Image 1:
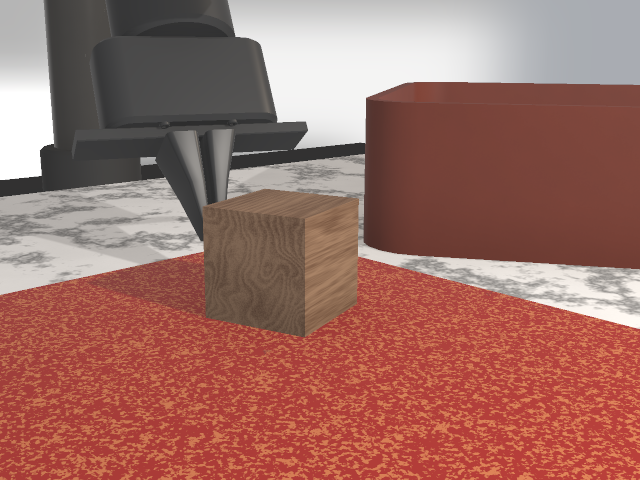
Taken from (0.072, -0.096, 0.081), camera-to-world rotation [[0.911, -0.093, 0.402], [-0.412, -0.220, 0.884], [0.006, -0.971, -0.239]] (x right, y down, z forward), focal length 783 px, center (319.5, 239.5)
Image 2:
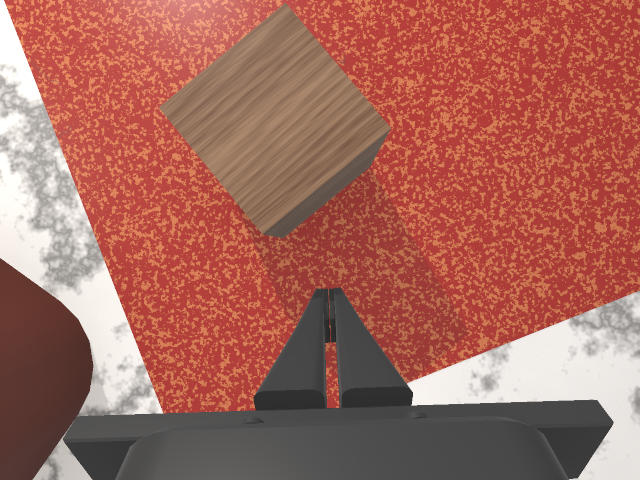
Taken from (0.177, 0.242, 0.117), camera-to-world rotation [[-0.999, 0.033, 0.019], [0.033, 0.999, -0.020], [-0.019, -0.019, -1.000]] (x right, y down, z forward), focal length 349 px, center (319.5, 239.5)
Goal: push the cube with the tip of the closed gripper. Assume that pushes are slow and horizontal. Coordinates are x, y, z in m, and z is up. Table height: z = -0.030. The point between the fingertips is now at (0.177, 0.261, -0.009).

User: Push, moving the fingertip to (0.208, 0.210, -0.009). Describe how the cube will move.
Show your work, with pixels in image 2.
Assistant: The push goes from (328, 300) to (239, 164).
In image 2, it goes mostly up.
The center of mass is at (284, 142).
The push's line passes left of the center of mass.
Pushing up, left of the center of mass, turns it clockwise.
Answer: It slides, and turns clockwise by about 45° (seen from above).
